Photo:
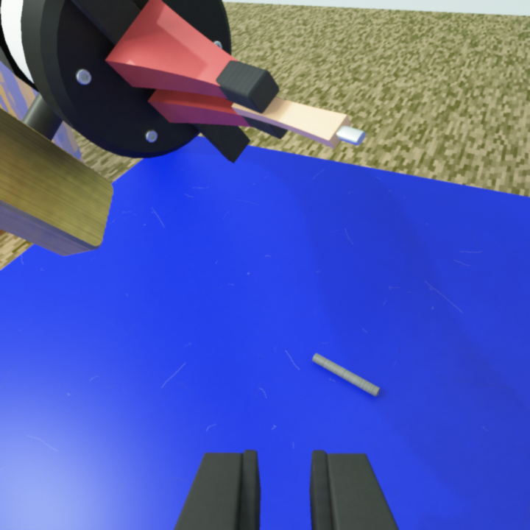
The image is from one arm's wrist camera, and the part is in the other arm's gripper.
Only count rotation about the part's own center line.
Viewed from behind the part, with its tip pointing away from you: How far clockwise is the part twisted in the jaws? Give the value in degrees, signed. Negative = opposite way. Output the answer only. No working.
0
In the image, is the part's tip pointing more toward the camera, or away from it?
Toward
